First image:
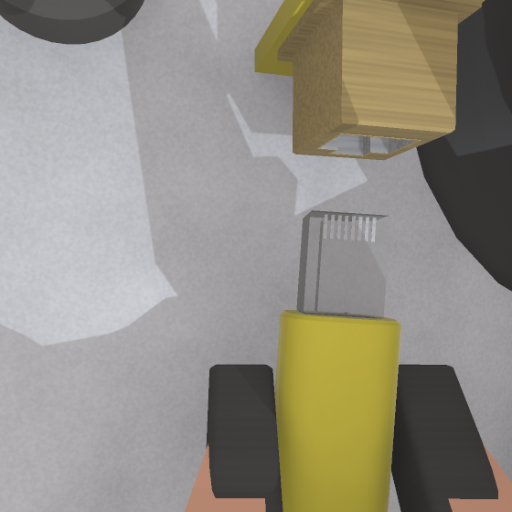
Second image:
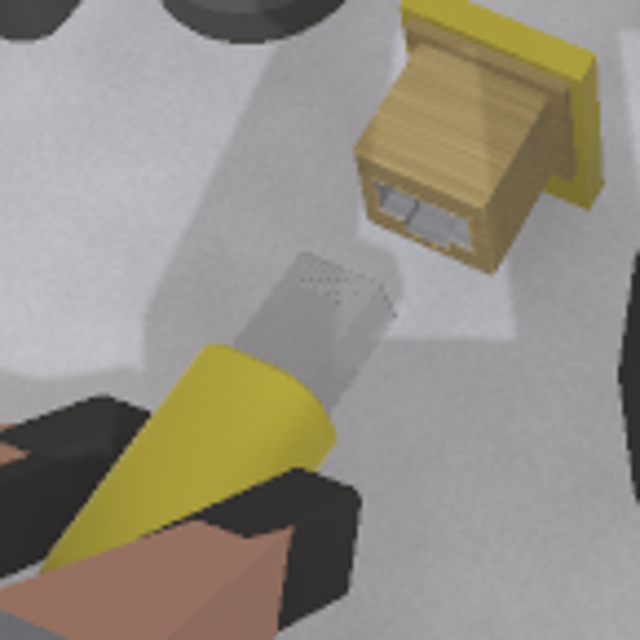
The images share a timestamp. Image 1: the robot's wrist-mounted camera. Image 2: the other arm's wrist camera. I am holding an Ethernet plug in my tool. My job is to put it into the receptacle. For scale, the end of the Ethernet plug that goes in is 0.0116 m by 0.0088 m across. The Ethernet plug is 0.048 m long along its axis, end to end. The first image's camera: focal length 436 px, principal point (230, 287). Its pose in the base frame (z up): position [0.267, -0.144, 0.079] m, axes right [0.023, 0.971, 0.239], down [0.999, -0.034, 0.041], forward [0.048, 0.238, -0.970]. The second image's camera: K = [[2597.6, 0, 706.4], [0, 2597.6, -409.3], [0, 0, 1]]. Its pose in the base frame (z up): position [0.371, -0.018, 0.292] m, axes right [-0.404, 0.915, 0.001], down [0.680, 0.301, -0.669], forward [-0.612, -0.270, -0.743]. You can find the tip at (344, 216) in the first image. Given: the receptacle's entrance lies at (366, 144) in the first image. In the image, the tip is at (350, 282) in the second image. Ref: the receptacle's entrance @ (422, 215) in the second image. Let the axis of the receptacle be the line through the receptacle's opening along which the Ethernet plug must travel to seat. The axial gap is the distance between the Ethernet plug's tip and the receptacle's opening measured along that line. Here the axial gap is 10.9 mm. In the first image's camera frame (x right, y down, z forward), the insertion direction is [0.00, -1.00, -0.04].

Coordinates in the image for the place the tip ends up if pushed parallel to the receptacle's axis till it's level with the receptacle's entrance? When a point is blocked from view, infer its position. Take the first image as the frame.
(345, 143)

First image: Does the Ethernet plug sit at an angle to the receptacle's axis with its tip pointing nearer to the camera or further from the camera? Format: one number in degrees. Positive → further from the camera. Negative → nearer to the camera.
+3

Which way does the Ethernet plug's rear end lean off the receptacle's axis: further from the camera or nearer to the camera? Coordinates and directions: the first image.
nearer

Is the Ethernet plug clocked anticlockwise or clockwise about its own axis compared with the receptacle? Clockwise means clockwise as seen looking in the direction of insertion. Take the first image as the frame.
anticlockwise

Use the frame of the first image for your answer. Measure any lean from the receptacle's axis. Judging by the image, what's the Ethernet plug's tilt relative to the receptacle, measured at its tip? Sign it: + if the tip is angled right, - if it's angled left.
3°

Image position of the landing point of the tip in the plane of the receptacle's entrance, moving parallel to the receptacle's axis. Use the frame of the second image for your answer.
(397, 204)

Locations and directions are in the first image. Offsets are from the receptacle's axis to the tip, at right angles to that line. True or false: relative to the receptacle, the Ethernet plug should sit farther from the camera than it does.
True

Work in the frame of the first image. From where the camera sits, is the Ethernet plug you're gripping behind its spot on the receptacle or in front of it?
In front

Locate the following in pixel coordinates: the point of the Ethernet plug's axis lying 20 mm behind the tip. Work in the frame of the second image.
(246, 427)

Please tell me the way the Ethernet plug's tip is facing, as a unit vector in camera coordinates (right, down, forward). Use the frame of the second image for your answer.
[0.49, -0.64, 0.59]

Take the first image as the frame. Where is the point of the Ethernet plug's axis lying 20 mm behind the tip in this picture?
(335, 347)

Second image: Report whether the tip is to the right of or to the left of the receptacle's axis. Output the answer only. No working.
left
